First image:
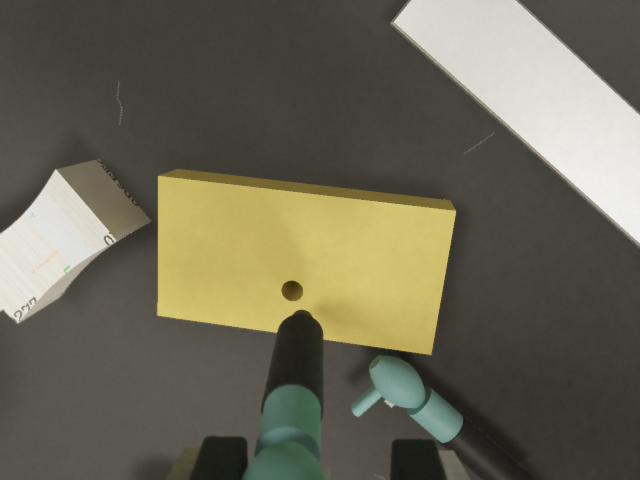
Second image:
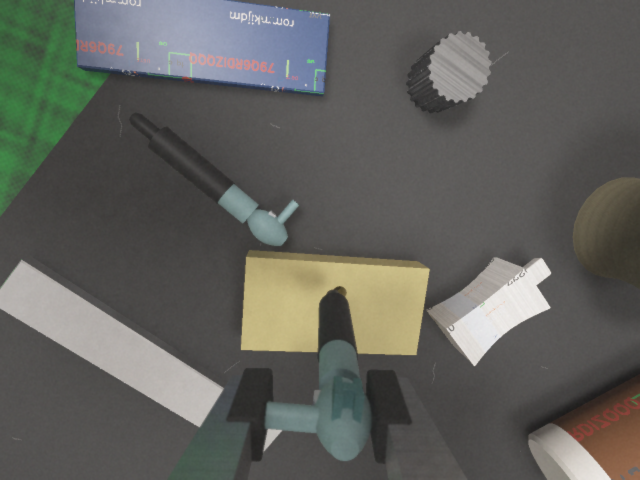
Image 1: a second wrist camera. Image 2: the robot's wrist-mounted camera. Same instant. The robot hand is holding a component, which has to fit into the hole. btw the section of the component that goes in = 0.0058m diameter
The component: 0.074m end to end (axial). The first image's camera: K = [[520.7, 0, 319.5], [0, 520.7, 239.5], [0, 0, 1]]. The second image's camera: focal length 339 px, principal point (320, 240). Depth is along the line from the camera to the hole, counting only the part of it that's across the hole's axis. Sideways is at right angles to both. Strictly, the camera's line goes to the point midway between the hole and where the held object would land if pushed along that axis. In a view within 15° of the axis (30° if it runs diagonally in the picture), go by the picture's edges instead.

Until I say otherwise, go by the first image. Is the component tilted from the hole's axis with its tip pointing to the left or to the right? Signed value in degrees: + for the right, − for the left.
-5.3

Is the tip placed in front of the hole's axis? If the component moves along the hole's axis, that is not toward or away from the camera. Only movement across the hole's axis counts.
no

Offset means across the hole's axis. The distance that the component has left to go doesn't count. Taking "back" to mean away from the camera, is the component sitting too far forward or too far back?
too far back

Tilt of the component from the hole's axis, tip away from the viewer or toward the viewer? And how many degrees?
away, 5.0°

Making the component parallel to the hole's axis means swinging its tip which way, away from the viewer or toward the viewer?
toward

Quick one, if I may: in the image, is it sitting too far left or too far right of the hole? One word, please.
right

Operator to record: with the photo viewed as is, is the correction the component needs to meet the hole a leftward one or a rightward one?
Leftward
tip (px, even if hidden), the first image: (302, 317)
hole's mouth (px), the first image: (292, 291)
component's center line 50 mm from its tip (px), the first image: (289, 432)
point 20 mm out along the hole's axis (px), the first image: (277, 321)
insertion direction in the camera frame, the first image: [0.12, -0.27, 0.95]
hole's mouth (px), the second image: (339, 293)
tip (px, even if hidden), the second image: (333, 294)
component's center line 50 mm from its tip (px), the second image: (338, 371)
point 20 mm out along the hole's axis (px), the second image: (348, 311)
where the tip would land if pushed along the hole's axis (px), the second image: (329, 286)
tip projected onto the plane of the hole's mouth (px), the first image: (307, 302)
